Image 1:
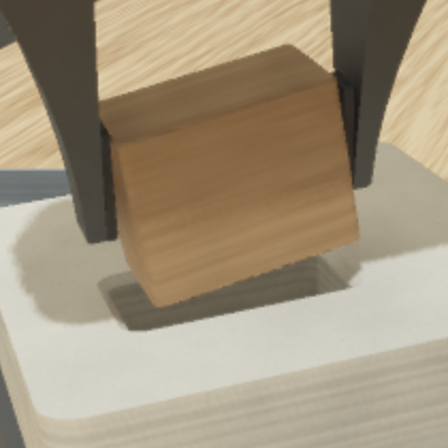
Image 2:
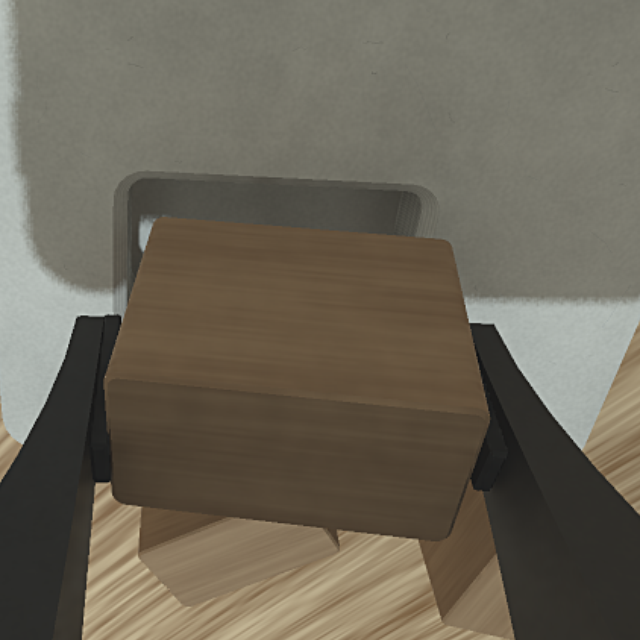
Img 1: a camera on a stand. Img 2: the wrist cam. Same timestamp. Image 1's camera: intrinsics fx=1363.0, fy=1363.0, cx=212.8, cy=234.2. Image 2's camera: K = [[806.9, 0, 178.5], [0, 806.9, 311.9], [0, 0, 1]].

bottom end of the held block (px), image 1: [241, 250]
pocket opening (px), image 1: [227, 281]
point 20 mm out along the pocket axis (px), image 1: [218, 185]
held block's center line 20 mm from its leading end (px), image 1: [222, 158]
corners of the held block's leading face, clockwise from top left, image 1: [127, 259], [316, 196], [360, 240], [158, 309]
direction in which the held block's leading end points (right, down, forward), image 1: [0.19, 0.86, 0.47]
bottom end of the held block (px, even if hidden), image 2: [293, 291]
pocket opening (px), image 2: [269, 265]
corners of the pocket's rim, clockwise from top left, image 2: [127, 182], [429, 198], [395, 338], [125, 325]
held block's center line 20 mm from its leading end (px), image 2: [288, 382]
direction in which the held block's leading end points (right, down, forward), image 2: [0.14, -0.61, 0.78]
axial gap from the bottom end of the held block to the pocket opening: 6 mm
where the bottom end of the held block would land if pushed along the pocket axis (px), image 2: [289, 270]
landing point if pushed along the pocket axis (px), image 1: [244, 279]
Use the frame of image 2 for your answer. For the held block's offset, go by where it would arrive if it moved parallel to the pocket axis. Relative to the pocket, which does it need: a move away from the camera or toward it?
toward
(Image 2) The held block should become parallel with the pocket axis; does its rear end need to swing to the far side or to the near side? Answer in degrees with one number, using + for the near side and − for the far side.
3.1
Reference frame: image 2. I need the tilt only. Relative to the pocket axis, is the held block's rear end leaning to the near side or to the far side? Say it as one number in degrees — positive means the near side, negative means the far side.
-3.1
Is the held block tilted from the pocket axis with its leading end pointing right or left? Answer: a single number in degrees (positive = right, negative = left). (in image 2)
8.0
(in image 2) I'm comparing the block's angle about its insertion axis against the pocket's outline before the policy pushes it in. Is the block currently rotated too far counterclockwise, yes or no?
Yes.
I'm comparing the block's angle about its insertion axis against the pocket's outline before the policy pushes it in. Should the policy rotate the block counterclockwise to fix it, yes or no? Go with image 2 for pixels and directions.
No.
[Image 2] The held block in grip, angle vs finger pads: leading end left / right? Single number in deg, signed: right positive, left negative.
7.1
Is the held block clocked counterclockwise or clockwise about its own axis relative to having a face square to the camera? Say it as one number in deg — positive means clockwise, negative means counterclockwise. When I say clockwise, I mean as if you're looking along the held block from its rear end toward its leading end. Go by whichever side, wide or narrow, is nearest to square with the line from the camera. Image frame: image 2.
2.9
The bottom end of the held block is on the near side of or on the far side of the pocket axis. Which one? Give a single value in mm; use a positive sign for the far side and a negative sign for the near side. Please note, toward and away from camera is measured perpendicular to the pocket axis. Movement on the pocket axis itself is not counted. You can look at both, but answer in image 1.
0
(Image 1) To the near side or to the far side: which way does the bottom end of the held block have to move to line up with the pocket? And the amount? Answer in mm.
0 mm
